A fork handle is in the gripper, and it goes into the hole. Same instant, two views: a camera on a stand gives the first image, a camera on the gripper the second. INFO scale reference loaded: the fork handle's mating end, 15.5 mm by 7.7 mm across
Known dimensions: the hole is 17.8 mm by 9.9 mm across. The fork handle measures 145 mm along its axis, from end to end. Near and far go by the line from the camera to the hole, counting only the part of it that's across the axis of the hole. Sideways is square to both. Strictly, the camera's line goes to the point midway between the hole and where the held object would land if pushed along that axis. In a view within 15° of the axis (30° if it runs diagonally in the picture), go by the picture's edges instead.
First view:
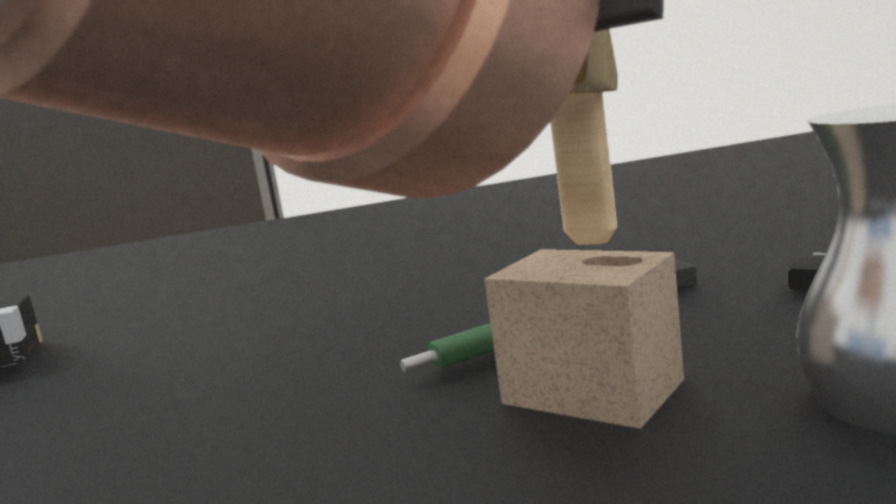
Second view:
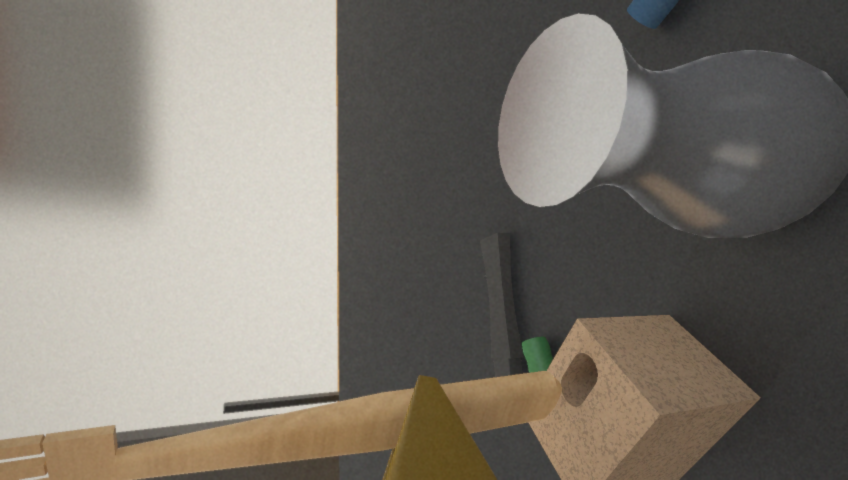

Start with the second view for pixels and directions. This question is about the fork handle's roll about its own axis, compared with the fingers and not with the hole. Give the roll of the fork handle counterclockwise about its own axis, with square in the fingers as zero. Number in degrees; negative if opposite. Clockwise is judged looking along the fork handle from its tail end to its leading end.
8

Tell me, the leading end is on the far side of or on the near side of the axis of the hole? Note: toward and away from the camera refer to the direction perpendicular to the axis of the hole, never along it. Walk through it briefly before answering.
The second view: leading end at [553, 393], hole at [578, 380]
The first view: leading end at [591, 241], hole at [612, 261]
Let g be the gap along the axis, d the offset away from the second view's camera, and s the offset downward in the second view
s ≈ 2.8 mm
In the second view it looks 7.6 mm out along the axis: 0.74 g + 0.67 d - 0.01 s = 7.6
In the first view it looks 6.0 mm out along the axis: 0.97 g + 0.22 d - 0.13 s = 6.0
Solving: g = 5.3 mm, d = 5.5 mm
So: Far side

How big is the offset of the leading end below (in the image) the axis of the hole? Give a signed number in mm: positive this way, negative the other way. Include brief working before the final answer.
Leading end at [553, 393], hole at [578, 380]
Gap along the axis ≈ 5.4 mm
Pushed straight in, it lands at [567, 391]
Its miss has a component of 10.4 px toward the bottom of the picture
Scale that way ≈ 3.64 px/mm
Offset = 10.4 / 3.64 = 2.9 mm
So: 2.9

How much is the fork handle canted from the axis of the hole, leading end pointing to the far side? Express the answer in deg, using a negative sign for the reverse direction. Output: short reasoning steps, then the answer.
Leading end at [553, 393]
50 mm back along its center line: [396, 419]
If it were straight, that would be at [394, 413]
The difference has a component of 1.5 px to the near side
At about 1.35 px/mm, that's 1.5 / 1.35 = 1.1 mm
Its tail end leans asin(1.1 / 50) = 1° that way, so its leading end points to the far side
So: 1

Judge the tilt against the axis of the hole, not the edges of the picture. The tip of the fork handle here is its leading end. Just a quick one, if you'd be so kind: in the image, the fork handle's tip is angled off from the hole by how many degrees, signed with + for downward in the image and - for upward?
-2°

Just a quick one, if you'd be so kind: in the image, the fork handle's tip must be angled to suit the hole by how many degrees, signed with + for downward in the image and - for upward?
+2°

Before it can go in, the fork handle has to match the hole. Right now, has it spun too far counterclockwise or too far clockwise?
counterclockwise

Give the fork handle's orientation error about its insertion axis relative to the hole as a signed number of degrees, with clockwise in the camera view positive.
-8°
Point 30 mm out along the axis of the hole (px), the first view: [601, 156]
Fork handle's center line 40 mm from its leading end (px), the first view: [575, 103]
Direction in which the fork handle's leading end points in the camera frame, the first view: [0.16, 0.96, 0.25]
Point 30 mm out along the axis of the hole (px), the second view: [490, 390]
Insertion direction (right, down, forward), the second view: [0.92, 0.04, 0.39]
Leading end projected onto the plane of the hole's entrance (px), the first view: [593, 259]
